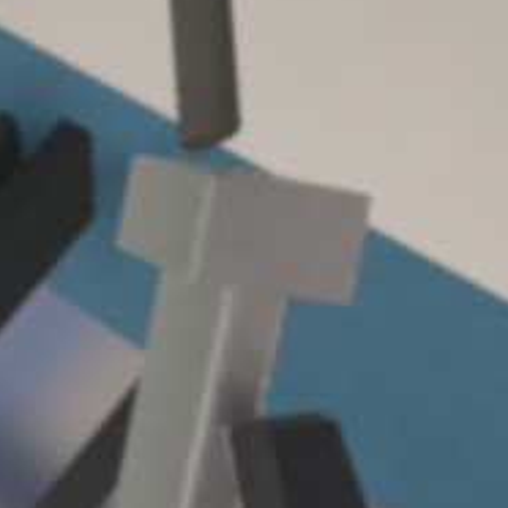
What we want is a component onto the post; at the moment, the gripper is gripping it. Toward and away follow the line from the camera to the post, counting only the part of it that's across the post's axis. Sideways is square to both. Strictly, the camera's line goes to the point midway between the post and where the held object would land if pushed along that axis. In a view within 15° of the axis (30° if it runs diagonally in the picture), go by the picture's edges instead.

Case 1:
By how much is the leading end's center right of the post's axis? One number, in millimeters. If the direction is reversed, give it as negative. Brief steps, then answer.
Leading end at (242, 172), post at (210, 145)
Gap along the axis ≈ 3.3 mm
Pushed straight on, it lands at (239, 133)
Its miss has a component of 30.1 px right
Scale that way ≈ 13.04 px/mm
Offset = 30.1 / 13.04 = 2.3 mm
So: 2.3
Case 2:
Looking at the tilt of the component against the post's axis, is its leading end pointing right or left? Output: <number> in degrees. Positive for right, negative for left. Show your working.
Leading end at (242, 172)
20 mm back along its center line: (193, 406)
If it were straight, that would be at (261, 420)
The difference has a component of 66.9 px left
At about 13.41 px/mm, that's 66.9 / 13.41 = 5.0 mm
Its tail end leans asin(5.0 / 20) = 14° that way, so its leading end points right
So: 14
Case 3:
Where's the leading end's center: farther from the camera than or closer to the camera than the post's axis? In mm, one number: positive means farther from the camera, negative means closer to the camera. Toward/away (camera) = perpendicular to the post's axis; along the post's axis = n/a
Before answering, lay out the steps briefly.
Leading end at (242, 172), post at (210, 145)
Gap along the axis ≈ 3.3 mm
Pushed straight on, it lands at (239, 133)
Its miss has a component of 9.1 px closer to the camera
Scale that way ≈ 2.19 px/mm
Offset = 9.1 / 2.19 = 4.2 mm
So: -4.2
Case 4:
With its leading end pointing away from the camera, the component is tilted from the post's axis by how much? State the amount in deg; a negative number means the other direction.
-11
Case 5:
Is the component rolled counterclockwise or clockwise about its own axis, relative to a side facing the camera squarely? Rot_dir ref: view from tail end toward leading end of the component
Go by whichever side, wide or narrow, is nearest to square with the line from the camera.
clockwise
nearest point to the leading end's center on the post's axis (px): (212, 182)
